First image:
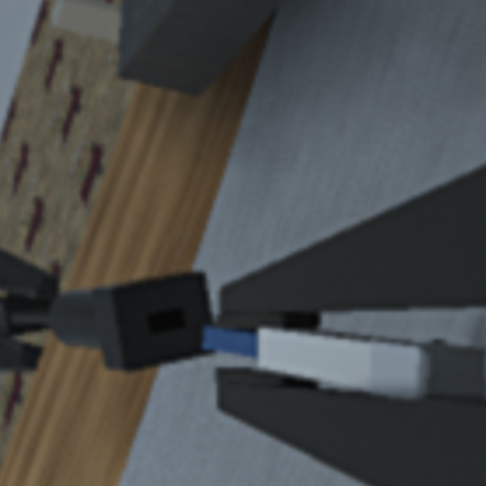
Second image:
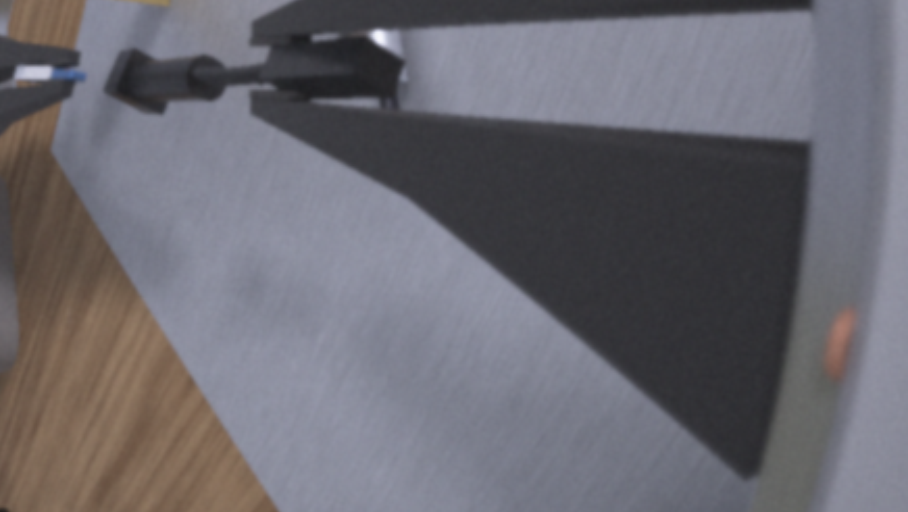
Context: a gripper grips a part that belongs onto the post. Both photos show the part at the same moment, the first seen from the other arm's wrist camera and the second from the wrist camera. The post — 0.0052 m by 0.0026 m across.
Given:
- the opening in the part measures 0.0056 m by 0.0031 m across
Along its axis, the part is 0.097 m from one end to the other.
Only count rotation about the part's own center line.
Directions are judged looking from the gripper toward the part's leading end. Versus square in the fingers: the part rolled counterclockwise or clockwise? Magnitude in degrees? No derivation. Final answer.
25° clockwise

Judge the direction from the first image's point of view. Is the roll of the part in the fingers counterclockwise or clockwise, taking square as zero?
Counterclockwise
